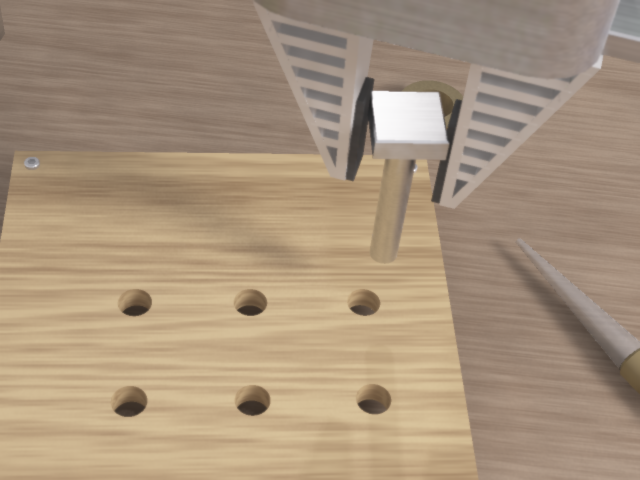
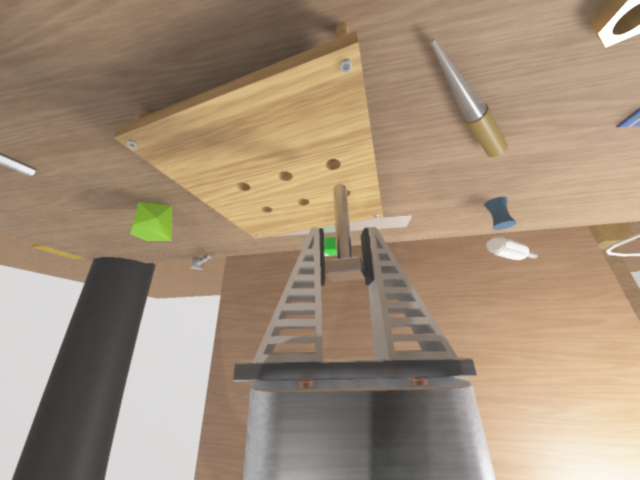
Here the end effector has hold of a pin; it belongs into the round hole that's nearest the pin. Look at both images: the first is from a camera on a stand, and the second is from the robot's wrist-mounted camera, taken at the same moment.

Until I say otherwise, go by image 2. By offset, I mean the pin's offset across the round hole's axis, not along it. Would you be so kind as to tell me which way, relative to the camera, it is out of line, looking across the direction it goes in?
Toward the camera

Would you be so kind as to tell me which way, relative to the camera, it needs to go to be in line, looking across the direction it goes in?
Away from the camera

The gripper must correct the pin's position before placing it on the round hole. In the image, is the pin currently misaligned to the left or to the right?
To the right
